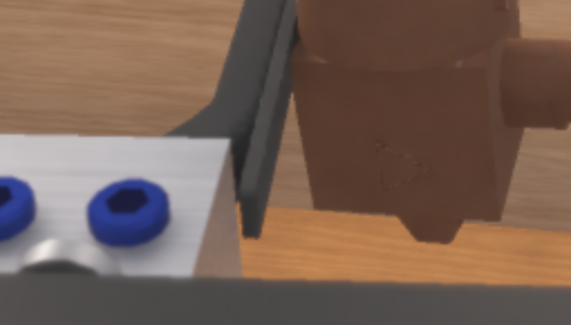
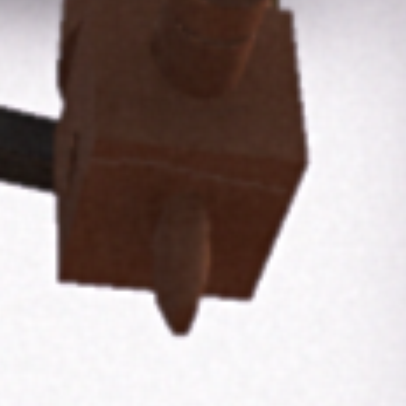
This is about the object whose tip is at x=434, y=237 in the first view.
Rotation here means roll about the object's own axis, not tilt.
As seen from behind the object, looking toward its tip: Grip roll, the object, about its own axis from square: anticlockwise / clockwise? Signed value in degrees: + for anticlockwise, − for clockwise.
-11
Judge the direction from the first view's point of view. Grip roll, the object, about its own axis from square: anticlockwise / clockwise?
clockwise
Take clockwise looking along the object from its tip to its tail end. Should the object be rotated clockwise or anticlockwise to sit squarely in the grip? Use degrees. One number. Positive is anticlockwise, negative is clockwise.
-11
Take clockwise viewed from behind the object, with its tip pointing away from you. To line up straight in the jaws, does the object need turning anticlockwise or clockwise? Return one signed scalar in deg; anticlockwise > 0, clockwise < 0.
+11
